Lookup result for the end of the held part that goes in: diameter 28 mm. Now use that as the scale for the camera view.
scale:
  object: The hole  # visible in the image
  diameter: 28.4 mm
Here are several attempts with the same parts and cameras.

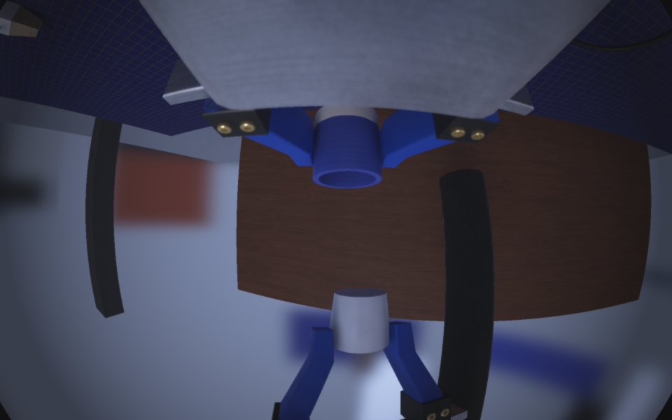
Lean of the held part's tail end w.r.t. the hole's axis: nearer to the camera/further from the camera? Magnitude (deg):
0 degrees
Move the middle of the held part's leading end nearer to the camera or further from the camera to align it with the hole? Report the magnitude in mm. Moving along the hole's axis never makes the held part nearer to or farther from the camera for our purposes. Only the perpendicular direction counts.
2 mm nearer

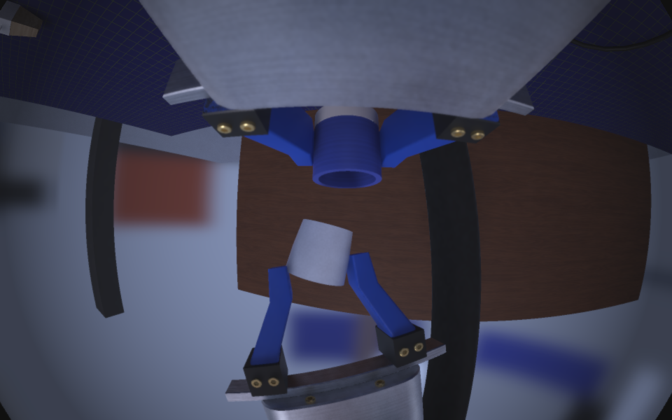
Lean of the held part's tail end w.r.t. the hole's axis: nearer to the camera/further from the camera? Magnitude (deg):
1 degree further
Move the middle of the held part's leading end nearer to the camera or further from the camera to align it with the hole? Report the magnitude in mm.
3 mm nearer

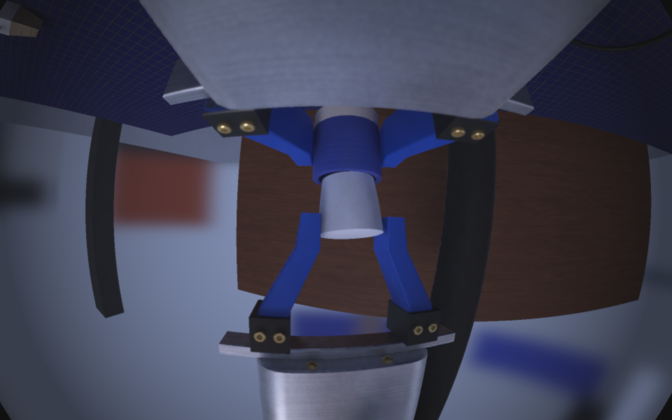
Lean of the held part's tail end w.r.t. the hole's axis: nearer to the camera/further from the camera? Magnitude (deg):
5 degrees nearer
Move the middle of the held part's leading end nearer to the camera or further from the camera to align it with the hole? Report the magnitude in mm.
2 mm further

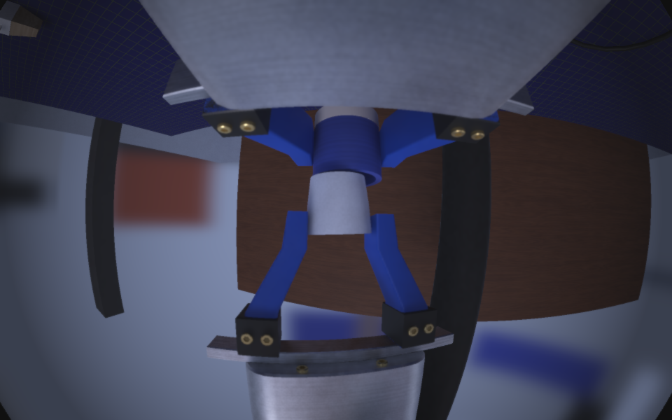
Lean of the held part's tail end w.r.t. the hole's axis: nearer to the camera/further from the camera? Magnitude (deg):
4 degrees further
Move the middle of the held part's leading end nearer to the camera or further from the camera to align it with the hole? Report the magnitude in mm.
7 mm further

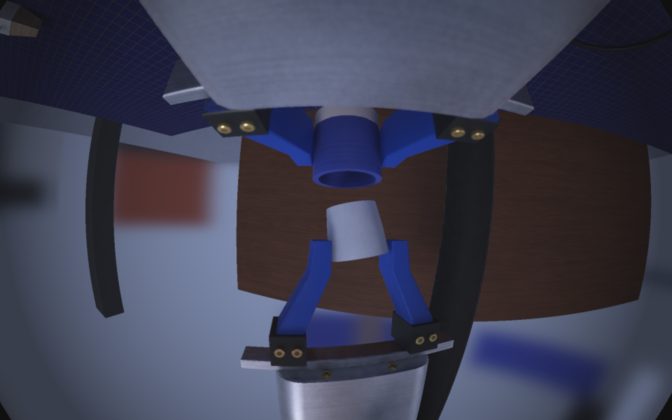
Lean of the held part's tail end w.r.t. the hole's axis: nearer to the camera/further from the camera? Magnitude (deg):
1 degree further
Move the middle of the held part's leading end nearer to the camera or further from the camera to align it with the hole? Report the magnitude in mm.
6 mm nearer

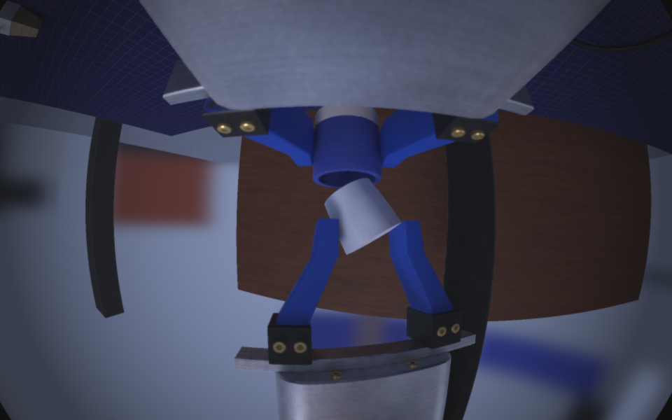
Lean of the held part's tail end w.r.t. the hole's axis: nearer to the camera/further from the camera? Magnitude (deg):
4 degrees nearer
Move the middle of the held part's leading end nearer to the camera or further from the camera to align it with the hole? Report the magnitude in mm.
0 mm

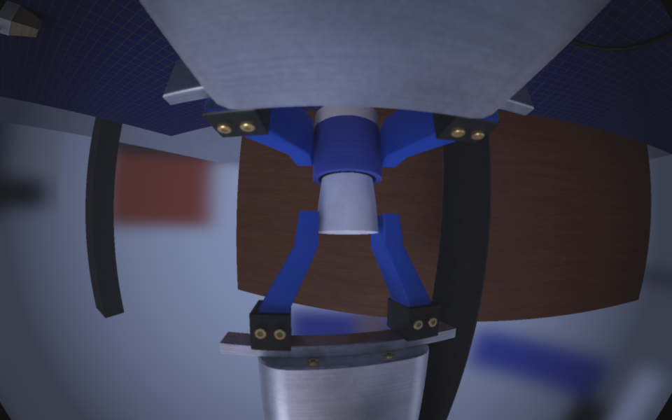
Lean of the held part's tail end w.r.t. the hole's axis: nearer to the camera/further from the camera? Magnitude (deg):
0 degrees
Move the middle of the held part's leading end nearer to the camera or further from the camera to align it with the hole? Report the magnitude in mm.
0 mm

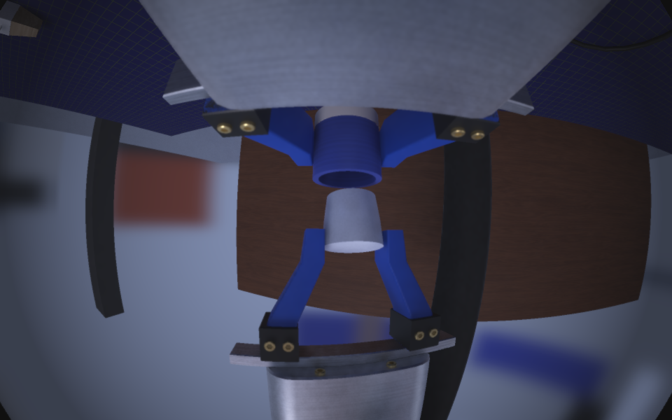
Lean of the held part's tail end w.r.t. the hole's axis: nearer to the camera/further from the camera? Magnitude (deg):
11 degrees nearer
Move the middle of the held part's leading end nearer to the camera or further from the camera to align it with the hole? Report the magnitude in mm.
7 mm nearer
